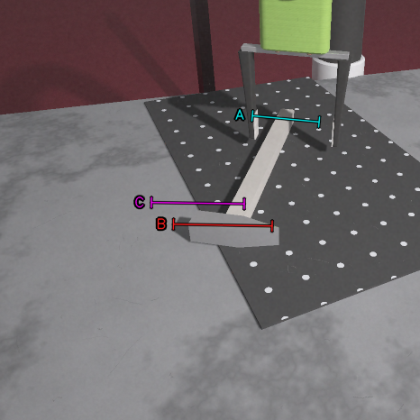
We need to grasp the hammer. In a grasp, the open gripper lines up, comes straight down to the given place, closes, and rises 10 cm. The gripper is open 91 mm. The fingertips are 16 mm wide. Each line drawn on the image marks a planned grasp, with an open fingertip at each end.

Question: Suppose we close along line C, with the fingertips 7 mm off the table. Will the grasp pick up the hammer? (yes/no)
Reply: no
